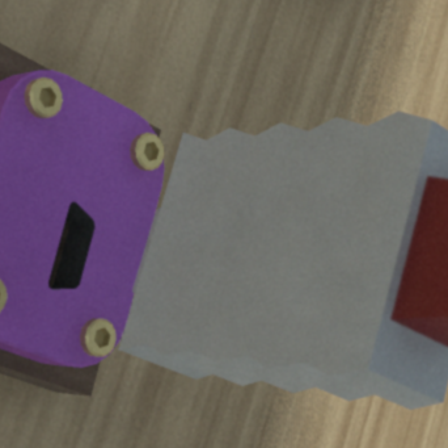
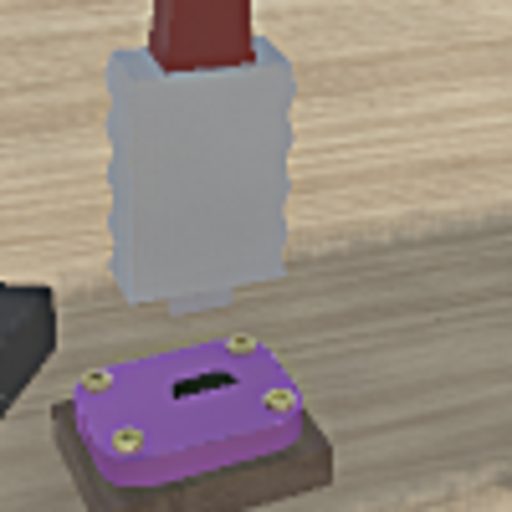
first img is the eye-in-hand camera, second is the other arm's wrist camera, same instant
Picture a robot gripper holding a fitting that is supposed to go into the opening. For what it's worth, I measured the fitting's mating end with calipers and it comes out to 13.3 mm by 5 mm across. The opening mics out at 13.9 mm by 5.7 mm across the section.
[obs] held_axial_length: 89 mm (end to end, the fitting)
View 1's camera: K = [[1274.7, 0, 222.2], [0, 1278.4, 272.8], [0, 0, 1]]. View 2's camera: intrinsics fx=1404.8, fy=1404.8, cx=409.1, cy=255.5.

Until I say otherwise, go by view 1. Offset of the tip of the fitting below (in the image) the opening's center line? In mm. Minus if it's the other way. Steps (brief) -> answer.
Tip at [156, 255], opening at [73, 249]
Gap along the axis ≈ 17.4 mm
Pushed straight in, it lands at [83, 257]
Its miss has a component of 7.8 px toward the bottom of the picture
Scale that way ≈ 6.58 px/mm
Offset = 7.8 / 6.58 = 1.2 mm
Answer: 1.2
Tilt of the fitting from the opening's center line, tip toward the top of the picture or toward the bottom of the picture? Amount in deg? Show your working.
Tip at [156, 255]
50 mm back along its center line: [420, 262]
If it were straight, that would be at [437, 251]
The difference has a component of 10.0 px toward the bottom of the picture
At about 8.83 px/mm, that's 10.0 / 8.83 = 1.1 mm
Its rear end leans asin(1.1 / 50) = 1° that way, so its tip points toward the top of the picture
Answer: 1° up
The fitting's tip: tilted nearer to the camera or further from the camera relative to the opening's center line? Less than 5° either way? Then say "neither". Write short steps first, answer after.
If it were straight, the fitting would be seen about 40° from end-on
It's seen about 37° from end-on
Its rear end leans 40 - 37 = 3° nearer to the camera, so its tip points further from the camera
Answer: neither
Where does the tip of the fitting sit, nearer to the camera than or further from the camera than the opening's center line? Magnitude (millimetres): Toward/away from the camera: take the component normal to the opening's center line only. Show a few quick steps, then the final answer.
View 1: tip at [156, 255], opening at [73, 249]
View 2: tip at [197, 304], opening at [202, 383]
Let g be the gap along the axis, d the offset away from view 1's camera, and s the offset downward in view 1
s ≈ 1.2 mm
In view 1 it looks 11.8 mm out along the axis: 0.59 g + 0.81 d = 11.8
In view 2 it looks 15.5 mm out along the axis: 0.81 g + 0.45 d + 0.36 s = 15.5
Solving: g = 17.7 mm, d = 1.7 mm
Answer: 1.7 mm further
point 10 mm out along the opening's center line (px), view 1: [114, 248]
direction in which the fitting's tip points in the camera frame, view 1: [-0.64, -0.02, 0.77]
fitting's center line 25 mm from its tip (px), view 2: [199, 192]
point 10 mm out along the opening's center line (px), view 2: [200, 341]
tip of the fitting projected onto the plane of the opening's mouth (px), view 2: [200, 376]
